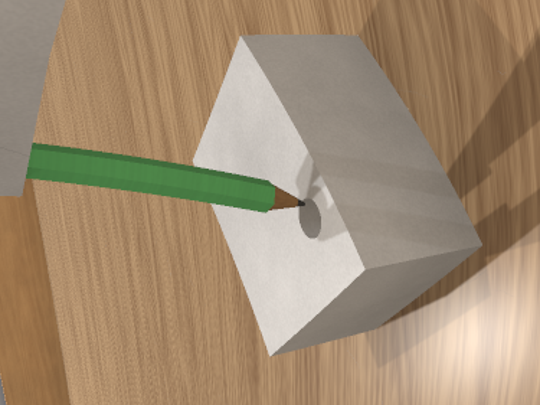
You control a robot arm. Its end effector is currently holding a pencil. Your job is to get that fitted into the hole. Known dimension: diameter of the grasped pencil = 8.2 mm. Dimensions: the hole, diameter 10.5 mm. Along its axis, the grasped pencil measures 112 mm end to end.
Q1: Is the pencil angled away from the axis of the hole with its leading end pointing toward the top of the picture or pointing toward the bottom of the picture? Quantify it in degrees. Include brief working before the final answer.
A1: Leading end at [304, 204]
50 mm back along its center line: [121, 172]
If it were straight, that would be at [123, 233]
The difference has a component of 60.5 px toward the top of the picture
At about 4.35 px/mm, that's 60.5 / 4.35 = 13.9 mm
Its tail end leans asin(13.9 / 50) = 16° that way, so its leading end points toward the bottom of the picture
=> 16 degrees down
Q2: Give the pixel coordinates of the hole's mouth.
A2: [309, 218]
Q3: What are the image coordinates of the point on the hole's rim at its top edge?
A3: [306, 198]
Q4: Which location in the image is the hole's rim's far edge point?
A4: [299, 219]
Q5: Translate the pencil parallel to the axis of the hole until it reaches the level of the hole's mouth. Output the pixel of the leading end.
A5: [305, 204]
